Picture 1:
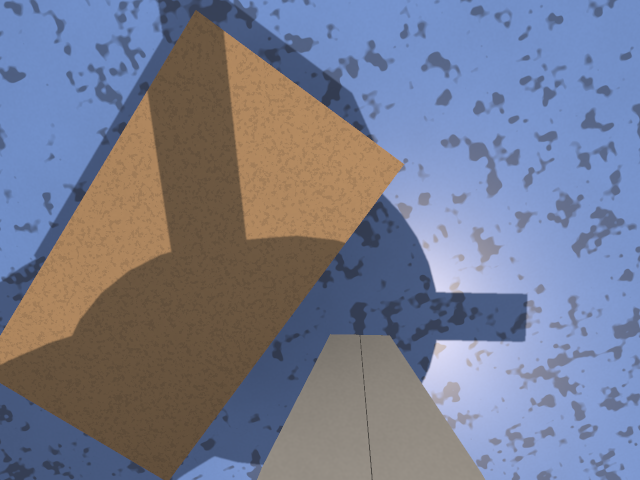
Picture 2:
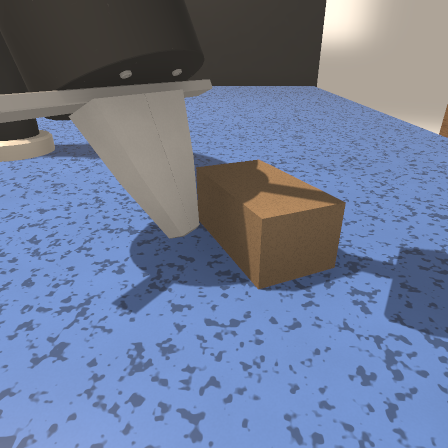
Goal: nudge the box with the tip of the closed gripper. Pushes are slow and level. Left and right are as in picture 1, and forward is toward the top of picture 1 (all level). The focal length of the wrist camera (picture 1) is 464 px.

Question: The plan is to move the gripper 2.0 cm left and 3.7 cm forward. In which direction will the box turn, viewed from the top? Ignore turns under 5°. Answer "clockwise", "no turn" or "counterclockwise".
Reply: counterclockwise

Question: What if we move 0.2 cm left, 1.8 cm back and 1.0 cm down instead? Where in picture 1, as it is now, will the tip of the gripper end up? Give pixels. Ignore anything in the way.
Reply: (348, 389)

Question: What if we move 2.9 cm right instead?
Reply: (470, 345)
